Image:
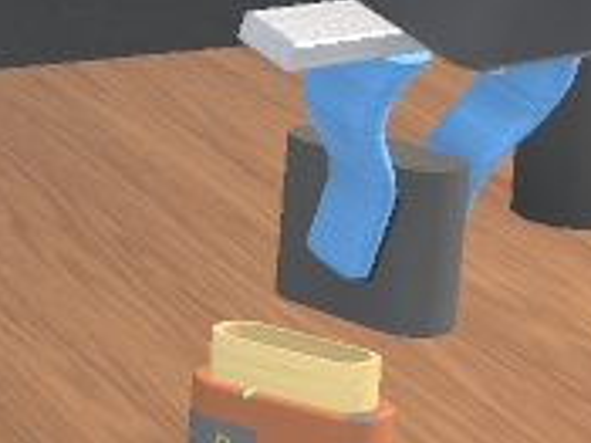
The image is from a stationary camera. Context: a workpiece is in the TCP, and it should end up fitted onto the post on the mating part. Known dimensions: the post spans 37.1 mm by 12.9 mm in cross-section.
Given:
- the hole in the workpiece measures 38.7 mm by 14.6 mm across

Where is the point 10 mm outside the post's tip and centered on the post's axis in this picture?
[300, 295]
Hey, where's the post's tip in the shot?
[296, 342]
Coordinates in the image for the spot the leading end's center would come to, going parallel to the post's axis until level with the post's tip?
[361, 329]
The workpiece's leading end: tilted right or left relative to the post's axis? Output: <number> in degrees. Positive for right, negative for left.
0
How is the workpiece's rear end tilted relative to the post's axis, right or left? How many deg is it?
0°
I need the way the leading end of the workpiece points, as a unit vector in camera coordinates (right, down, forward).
[-0.06, 0.97, 0.24]
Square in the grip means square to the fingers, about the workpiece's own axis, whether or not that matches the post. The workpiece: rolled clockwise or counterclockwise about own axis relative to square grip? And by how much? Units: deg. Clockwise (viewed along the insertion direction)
0°
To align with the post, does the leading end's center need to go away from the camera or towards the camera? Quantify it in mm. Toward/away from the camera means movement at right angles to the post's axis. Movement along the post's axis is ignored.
Hard to tell from this view: probably between 21.0 mm towards and 10.0 mm towards. A closer look or another angle would help.
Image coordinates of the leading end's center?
[363, 309]
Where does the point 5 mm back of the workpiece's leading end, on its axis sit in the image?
[365, 286]
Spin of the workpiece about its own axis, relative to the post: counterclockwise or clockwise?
Clockwise
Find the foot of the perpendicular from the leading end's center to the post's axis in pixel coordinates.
[297, 323]
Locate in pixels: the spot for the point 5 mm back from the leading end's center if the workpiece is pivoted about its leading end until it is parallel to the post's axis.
[365, 286]
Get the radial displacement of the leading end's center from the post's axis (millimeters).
19.3 mm
